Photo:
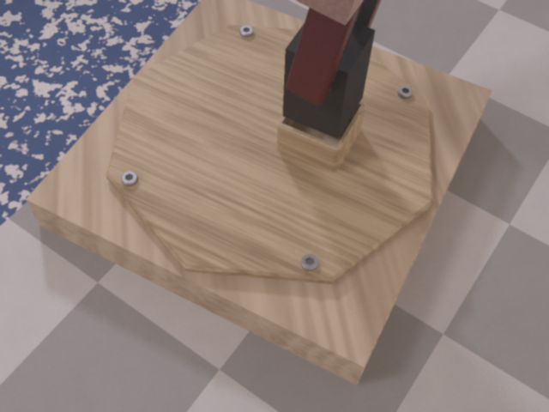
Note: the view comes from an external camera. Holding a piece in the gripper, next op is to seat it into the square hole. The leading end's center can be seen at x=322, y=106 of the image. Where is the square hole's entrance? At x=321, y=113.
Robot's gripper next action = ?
It's lined up and straight, so slide it straight in.
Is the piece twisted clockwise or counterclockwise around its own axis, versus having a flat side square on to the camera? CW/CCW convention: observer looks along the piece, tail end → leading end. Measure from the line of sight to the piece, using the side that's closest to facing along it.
Clockwise
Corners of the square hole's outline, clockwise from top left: x=308, y=83, x=361, y=104, x=336, y=145, x=281, y=122
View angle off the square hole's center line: 41 degrees
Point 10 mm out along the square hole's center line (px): x=324, y=94
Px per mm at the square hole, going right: 2.8
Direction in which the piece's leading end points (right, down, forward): [-0.02, 0.54, 0.84]
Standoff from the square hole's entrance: 4 mm
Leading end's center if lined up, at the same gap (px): x=322, y=106
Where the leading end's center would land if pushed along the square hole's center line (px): x=322, y=113
